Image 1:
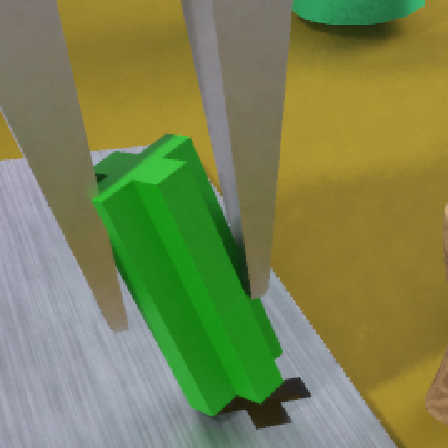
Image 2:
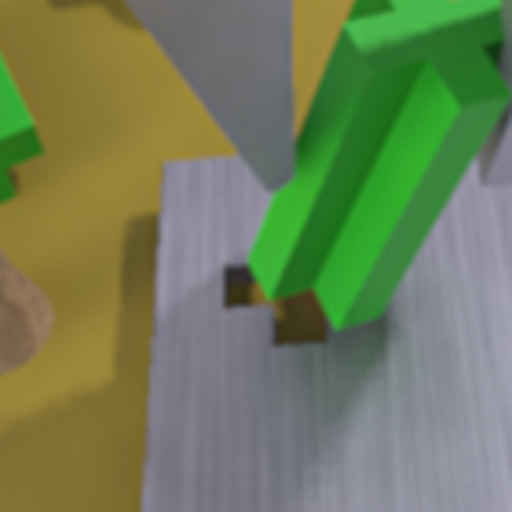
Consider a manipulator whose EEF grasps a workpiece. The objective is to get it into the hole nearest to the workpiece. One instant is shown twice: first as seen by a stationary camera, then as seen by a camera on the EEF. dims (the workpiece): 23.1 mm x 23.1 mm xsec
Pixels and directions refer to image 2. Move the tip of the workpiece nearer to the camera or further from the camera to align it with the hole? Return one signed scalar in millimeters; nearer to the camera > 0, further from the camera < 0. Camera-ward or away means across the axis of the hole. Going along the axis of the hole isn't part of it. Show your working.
Image 2: tip at (324, 260), hole at (298, 281)
Image 1: tip at (237, 379), hole at (257, 395)
Let g be the gap along the axis, d the offset away from image 2's camera, and s the offset to the right in image 2
s ≈ 4.5 mm
In image 2 it looks 2.4 mm out along the axis: 0.6 g + 0.8 d - 0.01 s = 2.4
In image 1 it looks 3.5 mm out along the axis: 0.81 g - 0.54 d - 0.25 s = 3.5
Solving: g = 5.2 mm, d = -0.8 mm
Answer: -0.8

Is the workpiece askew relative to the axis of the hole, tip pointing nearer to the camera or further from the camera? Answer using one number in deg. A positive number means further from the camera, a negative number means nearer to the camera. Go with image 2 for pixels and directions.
+7

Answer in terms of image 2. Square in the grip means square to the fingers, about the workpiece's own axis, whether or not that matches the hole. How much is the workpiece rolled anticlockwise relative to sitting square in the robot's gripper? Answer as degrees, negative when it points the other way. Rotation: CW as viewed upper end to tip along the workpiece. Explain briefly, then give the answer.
Across its tip, its midline runs from (291, 200) to (358, 323)
Square in the fingers, that would run from (321, 198) to (327, 326)
So it's rolled about 25° anticlockwise
Answer: +25

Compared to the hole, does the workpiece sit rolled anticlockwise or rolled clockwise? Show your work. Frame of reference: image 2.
Across its tip, its midline runs from (291, 200) to (358, 323)
Matched to the hole, that would run from (321, 198) to (326, 326)
So it's rolled about 25° anticlockwise
Answer: Anticlockwise

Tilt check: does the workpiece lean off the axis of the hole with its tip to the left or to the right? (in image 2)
Left

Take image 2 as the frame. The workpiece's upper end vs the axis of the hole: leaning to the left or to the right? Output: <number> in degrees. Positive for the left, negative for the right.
-19
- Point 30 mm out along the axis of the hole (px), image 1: (258, 279)
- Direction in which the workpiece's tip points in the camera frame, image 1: [0.30, 0.71, 0.64]
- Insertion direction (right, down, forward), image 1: [-0.05, 0.77, 0.63]
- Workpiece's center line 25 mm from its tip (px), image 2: (370, 165)
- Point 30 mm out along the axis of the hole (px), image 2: (274, 154)
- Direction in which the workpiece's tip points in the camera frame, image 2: [-0.22, 0.59, 0.78]
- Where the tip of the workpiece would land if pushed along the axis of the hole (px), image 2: (327, 280)
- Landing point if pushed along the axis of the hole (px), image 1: (238, 398)
